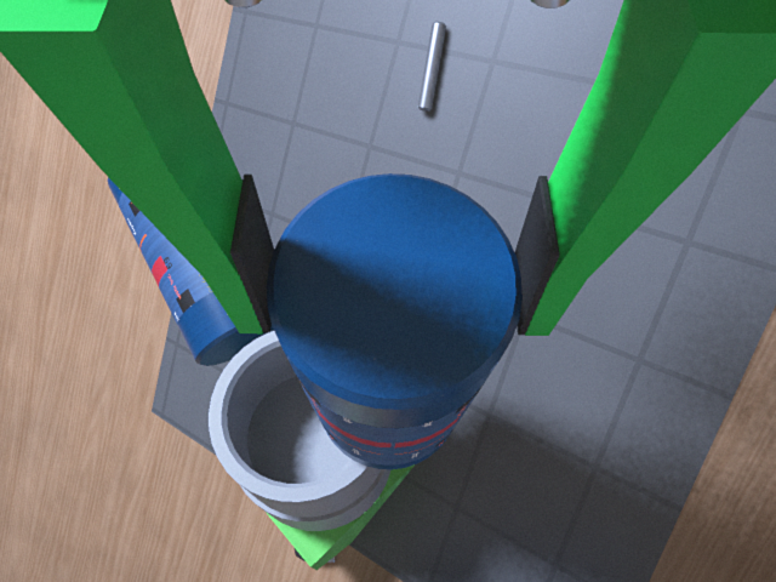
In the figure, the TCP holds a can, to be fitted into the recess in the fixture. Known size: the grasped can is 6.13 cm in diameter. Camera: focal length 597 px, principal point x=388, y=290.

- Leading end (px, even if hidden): x=388, y=397
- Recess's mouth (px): x=299, y=407
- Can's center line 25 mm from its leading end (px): x=389, y=384
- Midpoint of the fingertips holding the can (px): x=394, y=298
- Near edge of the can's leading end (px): x=404, y=463
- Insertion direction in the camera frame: [0.00, 0.47, 0.88]
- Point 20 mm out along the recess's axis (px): x=293, y=392
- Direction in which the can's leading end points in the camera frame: [-0.01, 0.38, 0.92]
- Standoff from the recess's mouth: 3.0 mm
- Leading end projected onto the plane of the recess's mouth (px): x=388, y=399
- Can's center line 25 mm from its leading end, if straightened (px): x=388, y=378
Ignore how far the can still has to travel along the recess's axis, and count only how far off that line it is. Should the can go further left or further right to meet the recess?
left
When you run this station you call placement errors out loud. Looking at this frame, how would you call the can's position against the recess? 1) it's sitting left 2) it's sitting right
2
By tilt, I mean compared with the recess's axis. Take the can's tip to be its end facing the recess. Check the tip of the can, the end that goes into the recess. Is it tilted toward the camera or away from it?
Away from it
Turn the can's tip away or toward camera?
toward
